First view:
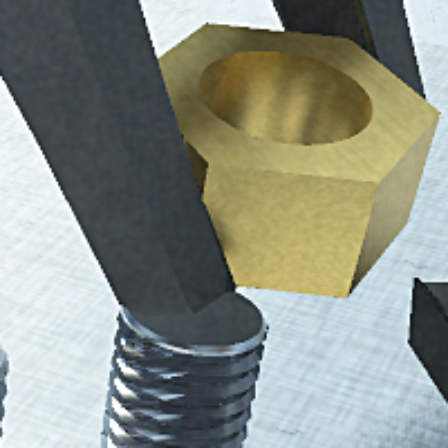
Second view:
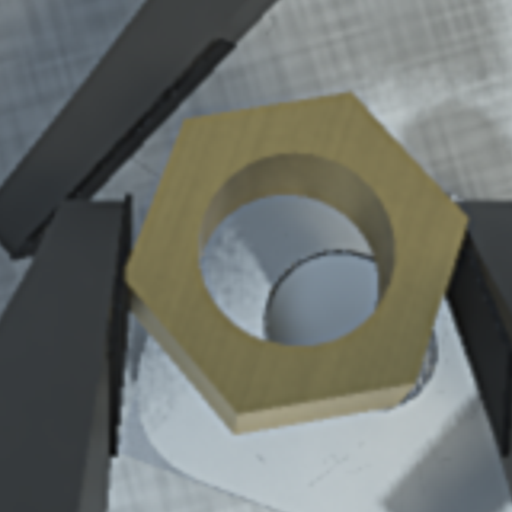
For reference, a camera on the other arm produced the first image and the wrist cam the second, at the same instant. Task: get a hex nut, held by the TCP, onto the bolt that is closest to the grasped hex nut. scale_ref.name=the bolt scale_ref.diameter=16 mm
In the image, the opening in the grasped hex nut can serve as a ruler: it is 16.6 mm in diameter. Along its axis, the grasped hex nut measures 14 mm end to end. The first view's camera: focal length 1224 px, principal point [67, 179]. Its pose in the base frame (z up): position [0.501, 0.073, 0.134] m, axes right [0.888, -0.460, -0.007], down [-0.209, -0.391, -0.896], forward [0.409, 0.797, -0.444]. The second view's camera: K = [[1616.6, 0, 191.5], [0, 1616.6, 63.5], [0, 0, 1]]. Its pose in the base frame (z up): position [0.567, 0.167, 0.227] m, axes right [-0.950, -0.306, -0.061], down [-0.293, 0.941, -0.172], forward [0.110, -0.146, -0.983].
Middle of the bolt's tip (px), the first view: [194, 310]
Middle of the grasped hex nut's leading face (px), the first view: [260, 209]
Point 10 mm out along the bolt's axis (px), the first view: [209, 224]
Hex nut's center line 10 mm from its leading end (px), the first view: [278, 127]
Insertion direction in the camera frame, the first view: [-0.11, 0.91, 0.39]
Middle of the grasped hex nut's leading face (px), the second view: [287, 282]
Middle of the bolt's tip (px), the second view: [339, 327]
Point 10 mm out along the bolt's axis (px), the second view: [329, 321]
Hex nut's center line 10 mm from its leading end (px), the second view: [294, 257]
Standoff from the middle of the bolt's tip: 12.3 mm
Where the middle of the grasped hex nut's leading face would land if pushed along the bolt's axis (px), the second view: [303, 292]
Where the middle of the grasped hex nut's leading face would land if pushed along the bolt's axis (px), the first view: [241, 314]
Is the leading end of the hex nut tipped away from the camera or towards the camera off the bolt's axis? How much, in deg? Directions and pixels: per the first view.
Away, 13°
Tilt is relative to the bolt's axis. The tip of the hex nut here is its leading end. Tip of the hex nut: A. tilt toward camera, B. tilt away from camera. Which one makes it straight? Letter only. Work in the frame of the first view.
A
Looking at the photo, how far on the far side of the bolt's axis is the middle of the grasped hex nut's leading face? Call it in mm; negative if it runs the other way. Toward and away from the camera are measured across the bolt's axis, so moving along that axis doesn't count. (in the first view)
+1.0
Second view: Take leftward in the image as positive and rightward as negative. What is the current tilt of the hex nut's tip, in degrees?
10°
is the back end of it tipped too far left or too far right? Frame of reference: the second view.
right
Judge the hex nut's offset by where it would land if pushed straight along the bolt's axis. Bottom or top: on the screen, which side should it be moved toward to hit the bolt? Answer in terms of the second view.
bottom
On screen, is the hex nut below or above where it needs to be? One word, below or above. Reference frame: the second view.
above
